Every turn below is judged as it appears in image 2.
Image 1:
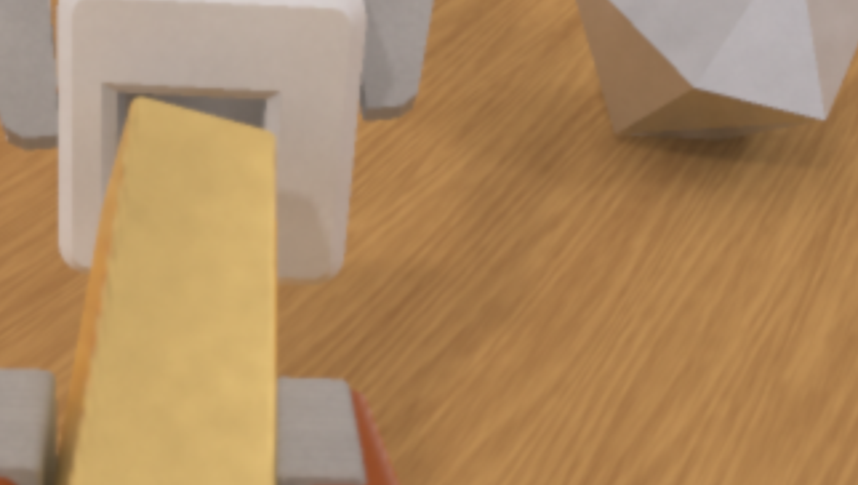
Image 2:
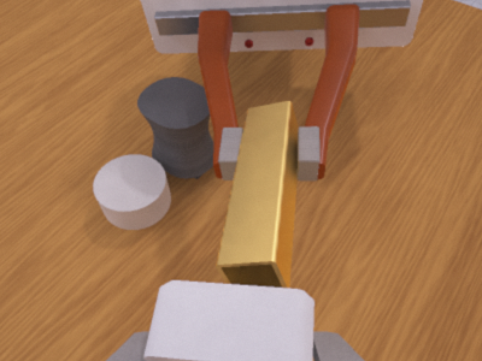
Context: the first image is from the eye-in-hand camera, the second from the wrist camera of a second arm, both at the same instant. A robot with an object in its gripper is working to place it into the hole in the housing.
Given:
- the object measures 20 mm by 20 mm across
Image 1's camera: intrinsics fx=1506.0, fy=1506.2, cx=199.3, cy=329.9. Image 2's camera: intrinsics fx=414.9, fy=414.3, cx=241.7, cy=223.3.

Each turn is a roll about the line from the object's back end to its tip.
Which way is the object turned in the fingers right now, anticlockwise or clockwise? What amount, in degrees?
anticlockwise, 13 degrees
